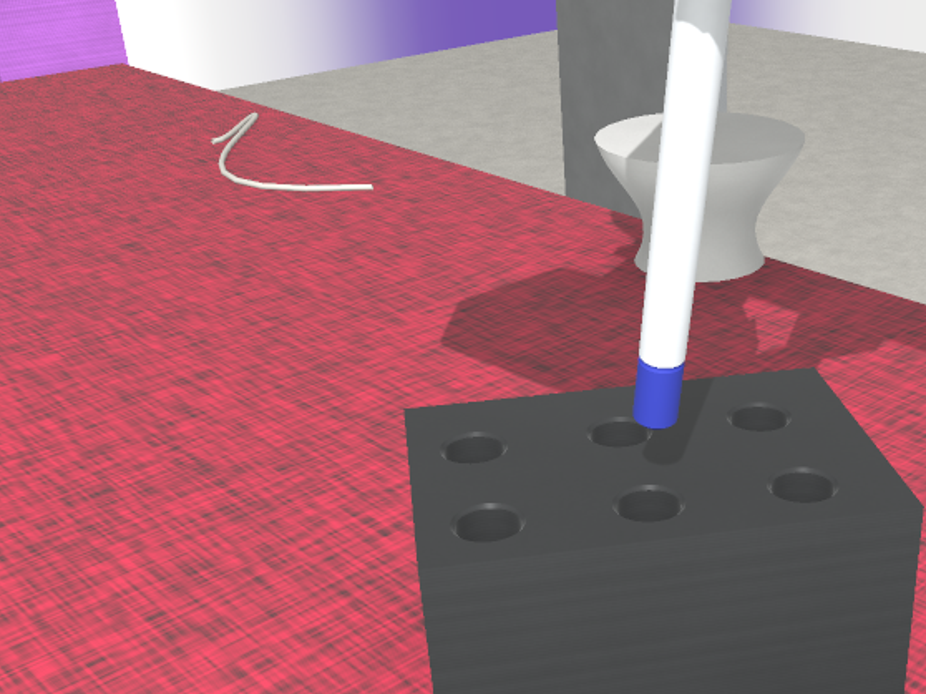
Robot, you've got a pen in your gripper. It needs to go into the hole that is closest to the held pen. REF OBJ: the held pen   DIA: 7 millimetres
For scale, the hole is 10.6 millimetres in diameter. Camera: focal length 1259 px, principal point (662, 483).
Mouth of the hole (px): (648, 502)
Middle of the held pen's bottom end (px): (654, 420)
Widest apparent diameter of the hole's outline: 66 px
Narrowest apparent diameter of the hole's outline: 33 px
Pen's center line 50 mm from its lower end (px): (690, 113)
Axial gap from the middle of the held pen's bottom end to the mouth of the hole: 14.3 mm
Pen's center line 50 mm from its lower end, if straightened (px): (649, 93)
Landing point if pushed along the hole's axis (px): (655, 499)

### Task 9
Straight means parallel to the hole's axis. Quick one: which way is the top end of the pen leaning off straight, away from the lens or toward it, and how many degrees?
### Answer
Toward the lens, 9°

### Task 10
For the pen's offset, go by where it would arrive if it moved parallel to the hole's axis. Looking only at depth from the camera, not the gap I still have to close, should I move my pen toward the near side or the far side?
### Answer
Toward the near side.

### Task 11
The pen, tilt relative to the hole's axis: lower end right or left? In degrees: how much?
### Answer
Left, 6°

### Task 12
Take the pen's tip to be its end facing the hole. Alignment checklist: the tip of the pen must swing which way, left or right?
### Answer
right
